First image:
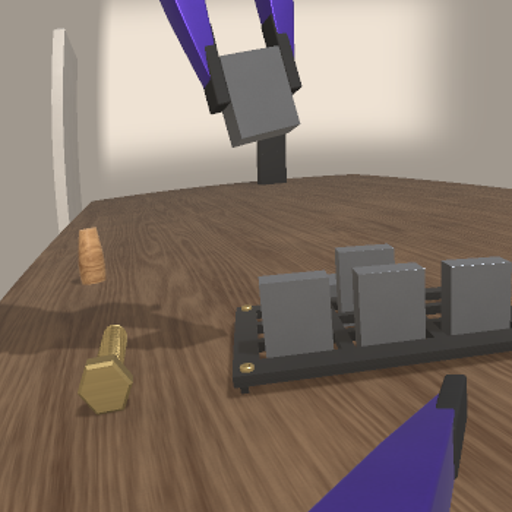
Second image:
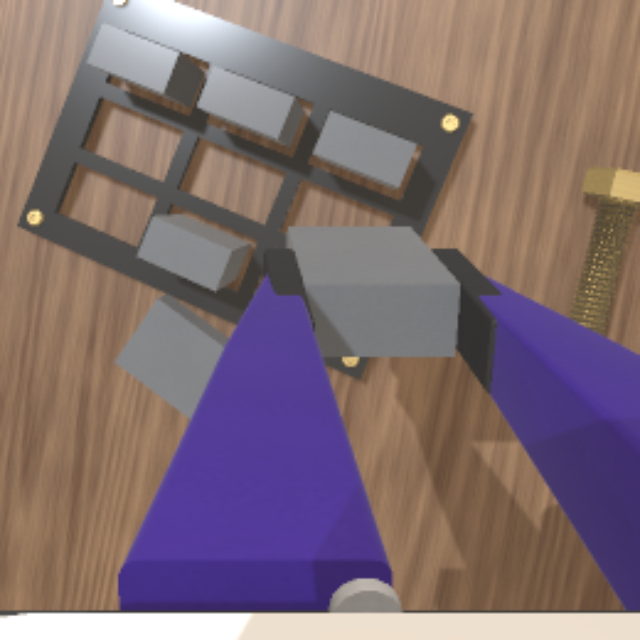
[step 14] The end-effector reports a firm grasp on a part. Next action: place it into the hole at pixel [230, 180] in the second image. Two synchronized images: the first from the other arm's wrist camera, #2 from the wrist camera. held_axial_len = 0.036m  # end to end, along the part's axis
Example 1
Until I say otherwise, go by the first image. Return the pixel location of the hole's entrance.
[377, 318]
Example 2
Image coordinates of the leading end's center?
[266, 135]
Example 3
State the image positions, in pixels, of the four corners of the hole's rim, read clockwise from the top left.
[338, 315], [406, 308], [417, 320], [345, 328]
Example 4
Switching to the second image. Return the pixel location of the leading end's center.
[347, 256]
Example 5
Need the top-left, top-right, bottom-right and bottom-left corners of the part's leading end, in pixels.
[287, 226], [410, 226], [406, 285], [286, 285]
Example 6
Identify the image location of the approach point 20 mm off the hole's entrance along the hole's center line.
[219, 179]
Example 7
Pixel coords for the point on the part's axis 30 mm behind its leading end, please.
[374, 308]
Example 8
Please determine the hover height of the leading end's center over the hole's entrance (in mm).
81.5 mm
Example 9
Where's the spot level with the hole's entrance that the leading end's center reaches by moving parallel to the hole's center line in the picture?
[354, 238]
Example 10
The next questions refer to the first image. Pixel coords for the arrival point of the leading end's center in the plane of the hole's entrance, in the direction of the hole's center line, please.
[277, 328]
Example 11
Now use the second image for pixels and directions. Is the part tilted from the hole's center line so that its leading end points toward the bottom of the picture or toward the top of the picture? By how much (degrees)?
Up, 14 deg
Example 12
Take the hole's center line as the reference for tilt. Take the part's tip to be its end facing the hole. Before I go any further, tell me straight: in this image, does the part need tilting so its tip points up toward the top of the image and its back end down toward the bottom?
No
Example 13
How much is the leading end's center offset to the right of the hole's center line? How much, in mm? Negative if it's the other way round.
40.5
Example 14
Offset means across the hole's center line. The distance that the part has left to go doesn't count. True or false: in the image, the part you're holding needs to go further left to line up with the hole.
True
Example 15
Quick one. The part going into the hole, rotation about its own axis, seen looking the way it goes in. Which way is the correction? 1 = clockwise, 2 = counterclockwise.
1
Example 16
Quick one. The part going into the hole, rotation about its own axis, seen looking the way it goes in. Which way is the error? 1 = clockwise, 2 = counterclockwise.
2
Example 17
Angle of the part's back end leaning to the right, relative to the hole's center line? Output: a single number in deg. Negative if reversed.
10
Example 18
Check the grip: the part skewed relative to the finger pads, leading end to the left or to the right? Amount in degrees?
0 deg
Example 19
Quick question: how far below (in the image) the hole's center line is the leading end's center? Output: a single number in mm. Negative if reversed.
18.7
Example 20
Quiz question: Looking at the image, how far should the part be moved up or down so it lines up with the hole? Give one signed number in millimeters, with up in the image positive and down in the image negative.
+18.7 mm
